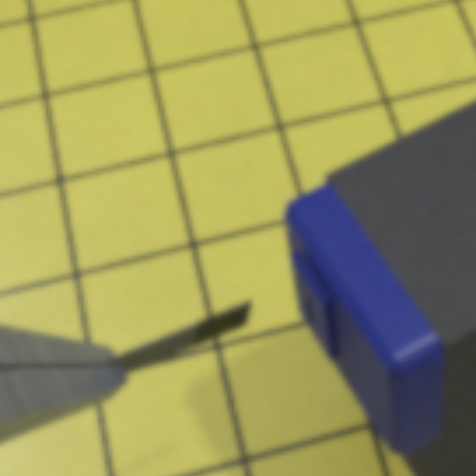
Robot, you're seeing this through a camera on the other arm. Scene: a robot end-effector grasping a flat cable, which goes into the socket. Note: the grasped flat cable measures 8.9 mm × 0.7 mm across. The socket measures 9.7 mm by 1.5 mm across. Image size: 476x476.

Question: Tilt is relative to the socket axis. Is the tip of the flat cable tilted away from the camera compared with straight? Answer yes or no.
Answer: yes
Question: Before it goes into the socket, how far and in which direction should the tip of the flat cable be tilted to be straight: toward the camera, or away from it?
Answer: 9° toward the camera
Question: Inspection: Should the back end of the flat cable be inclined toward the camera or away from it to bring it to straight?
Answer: The back end should be inclined 9° away from the camera.
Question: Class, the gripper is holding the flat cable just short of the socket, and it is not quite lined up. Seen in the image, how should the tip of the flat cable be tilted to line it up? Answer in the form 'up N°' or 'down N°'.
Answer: up 5°
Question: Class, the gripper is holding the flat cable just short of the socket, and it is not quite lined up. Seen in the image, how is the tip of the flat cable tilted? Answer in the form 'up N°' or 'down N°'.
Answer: down 5°
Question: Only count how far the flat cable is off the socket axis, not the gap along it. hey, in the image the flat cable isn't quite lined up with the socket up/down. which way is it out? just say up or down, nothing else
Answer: up
